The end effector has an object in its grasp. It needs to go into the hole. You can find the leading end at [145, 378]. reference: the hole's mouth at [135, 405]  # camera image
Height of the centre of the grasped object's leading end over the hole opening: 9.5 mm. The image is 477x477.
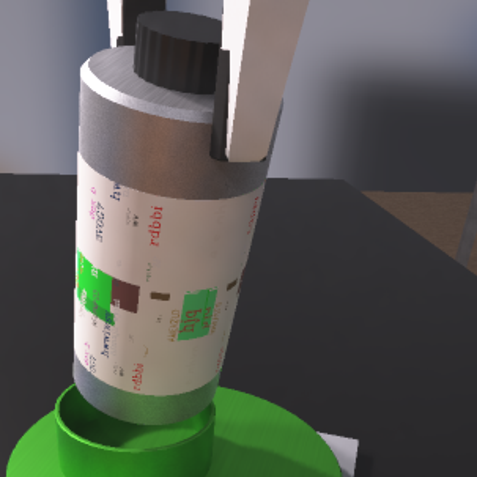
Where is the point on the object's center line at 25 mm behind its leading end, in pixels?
[152, 327]
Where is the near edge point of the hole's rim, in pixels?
[135, 448]
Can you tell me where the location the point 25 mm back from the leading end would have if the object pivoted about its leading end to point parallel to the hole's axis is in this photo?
[146, 319]
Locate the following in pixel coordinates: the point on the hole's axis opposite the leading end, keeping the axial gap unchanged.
[135, 384]
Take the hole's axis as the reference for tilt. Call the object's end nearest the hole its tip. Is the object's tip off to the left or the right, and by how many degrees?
The left, 5°
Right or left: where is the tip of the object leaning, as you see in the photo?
left
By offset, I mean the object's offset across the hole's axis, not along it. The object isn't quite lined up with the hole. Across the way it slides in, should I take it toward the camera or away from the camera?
toward
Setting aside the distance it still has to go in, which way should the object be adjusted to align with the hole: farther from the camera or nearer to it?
Nearer
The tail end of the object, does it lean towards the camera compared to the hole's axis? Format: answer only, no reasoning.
yes
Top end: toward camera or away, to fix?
away
